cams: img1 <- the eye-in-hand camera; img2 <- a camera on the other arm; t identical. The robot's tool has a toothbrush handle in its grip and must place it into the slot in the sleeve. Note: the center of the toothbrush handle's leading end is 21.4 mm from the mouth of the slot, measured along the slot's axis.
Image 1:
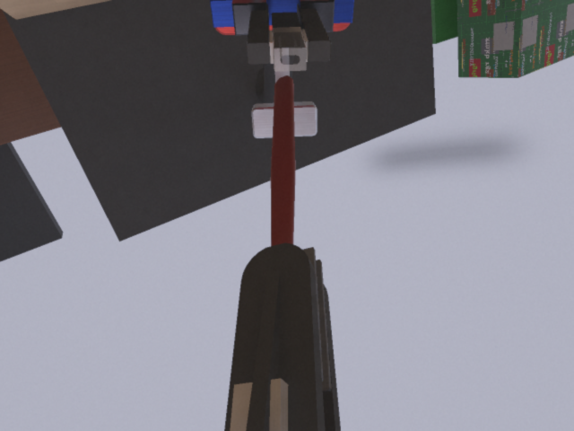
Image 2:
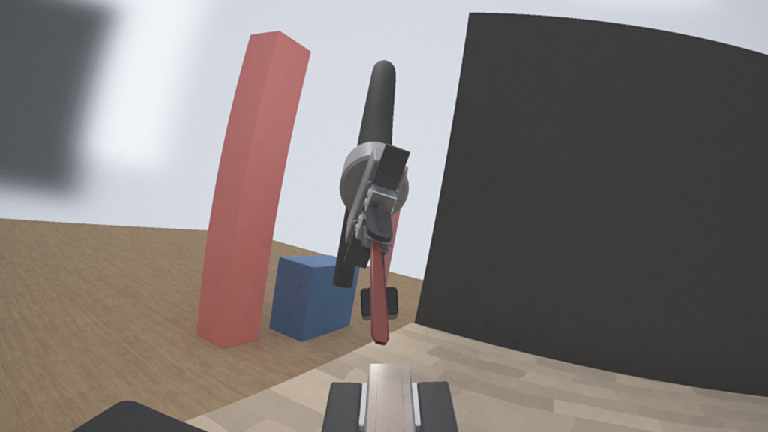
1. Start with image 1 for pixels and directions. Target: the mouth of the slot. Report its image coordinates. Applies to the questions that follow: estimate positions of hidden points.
[290, 59]
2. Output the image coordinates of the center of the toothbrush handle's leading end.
[284, 78]
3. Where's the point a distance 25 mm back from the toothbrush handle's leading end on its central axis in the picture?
[283, 110]
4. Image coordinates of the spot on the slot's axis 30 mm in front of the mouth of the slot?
[293, 84]
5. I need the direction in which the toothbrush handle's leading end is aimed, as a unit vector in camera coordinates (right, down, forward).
[0.00, -0.74, 0.67]
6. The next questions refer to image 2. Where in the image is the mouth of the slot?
[389, 374]
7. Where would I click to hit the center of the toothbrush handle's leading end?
[380, 342]
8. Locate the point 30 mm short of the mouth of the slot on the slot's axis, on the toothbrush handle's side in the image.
[389, 333]
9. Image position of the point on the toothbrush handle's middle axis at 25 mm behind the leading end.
[378, 309]
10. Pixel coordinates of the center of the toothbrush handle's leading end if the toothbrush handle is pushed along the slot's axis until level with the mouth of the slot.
[379, 373]
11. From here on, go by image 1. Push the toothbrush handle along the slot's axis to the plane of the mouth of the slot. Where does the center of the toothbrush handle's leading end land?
[282, 61]
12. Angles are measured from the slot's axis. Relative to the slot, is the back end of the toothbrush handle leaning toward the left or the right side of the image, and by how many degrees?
Toward the left side, 3 degrees
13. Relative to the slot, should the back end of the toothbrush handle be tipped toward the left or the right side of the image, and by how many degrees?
Toward the right side, 3 degrees
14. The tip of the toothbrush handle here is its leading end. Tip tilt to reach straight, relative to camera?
7° away from the camera.
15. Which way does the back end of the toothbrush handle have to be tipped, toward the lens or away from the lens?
Toward the lens
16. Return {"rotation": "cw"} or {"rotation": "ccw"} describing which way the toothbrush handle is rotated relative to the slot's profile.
{"rotation": "ccw"}
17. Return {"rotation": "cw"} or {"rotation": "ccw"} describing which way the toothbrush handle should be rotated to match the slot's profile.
{"rotation": "cw"}
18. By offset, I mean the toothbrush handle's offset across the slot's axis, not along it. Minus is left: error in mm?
-3.8 mm
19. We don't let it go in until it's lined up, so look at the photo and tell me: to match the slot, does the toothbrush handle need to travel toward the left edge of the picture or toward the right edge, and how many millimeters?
Toward the right edge, 3.8 mm
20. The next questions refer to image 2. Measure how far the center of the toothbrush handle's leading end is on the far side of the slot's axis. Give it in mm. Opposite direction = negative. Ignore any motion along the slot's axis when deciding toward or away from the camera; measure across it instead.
-0.6
